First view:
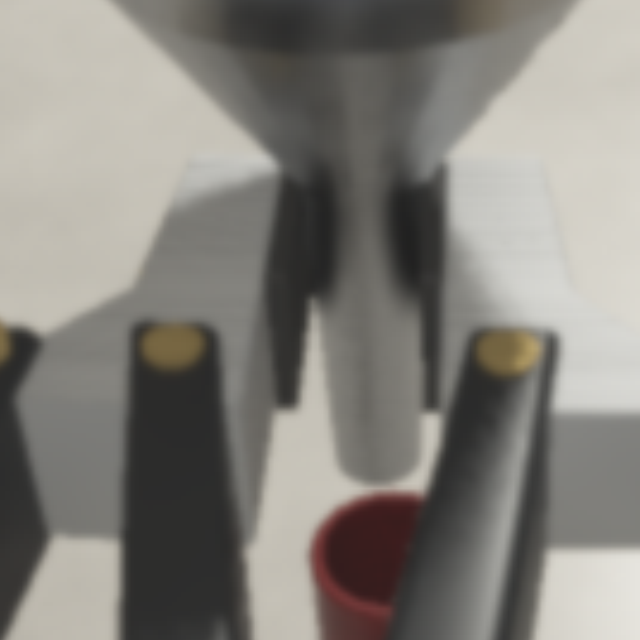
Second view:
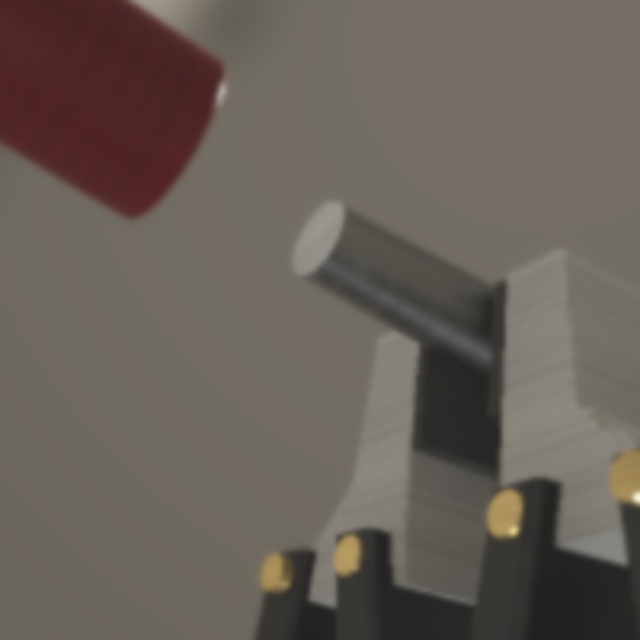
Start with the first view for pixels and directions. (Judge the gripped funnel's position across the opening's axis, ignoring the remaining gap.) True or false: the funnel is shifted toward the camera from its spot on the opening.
True

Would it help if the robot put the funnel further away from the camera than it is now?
Yes

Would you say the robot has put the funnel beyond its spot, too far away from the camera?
No

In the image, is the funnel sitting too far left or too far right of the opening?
Left

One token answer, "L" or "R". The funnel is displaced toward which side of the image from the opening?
L
